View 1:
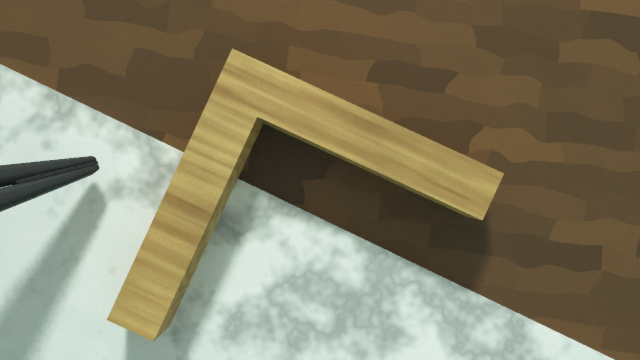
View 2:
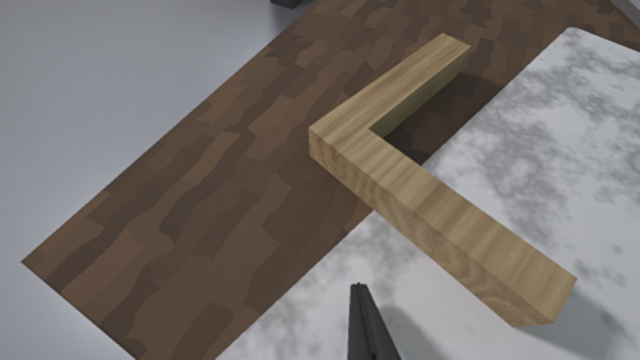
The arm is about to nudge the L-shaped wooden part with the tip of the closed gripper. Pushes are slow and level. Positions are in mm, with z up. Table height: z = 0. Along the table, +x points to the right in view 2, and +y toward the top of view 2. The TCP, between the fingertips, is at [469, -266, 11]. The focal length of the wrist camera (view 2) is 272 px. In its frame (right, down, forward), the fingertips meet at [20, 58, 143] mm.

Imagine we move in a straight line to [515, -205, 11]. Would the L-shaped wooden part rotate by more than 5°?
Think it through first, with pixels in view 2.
The push goes from [357, 290] to [421, 190].
In view 2, it goes mostly up.
The center of mass is at [409, 143]. Projected to the push's height, it's at [407, 147].
The push's line passes right of the center of mass.
Pushing up, right of the center of mass, turns it counterclockwise.
Answer: Yes.
